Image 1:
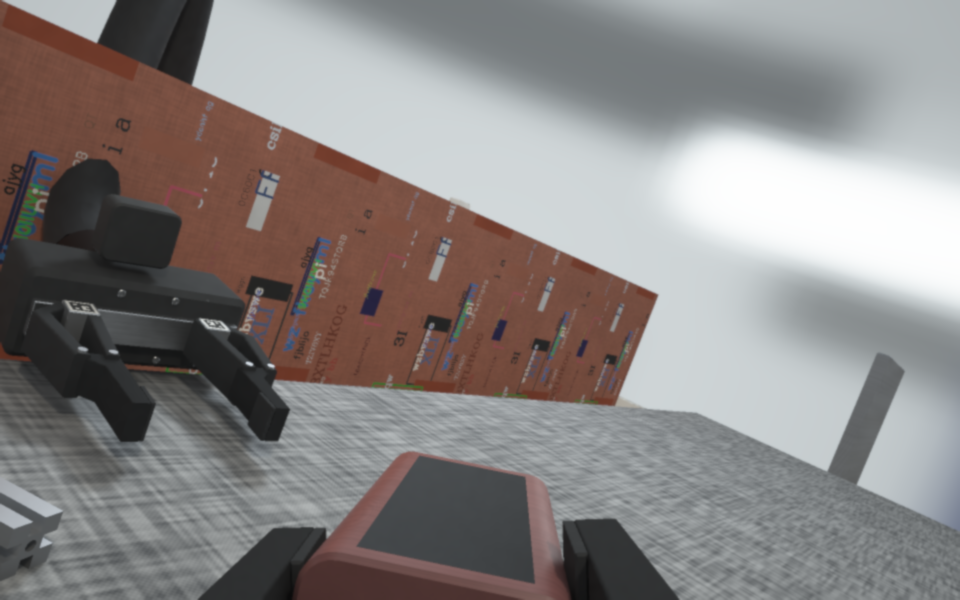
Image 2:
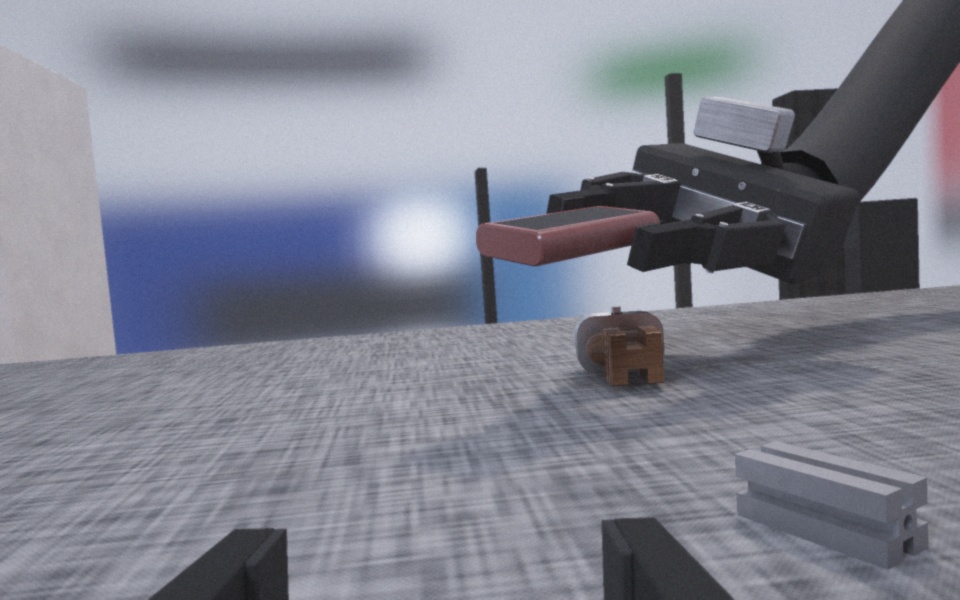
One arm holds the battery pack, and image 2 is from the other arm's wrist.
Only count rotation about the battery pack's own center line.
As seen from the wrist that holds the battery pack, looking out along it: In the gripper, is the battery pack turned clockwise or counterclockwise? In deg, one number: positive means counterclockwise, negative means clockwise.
-12

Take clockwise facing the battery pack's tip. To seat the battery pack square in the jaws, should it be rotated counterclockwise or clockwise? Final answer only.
Clockwise
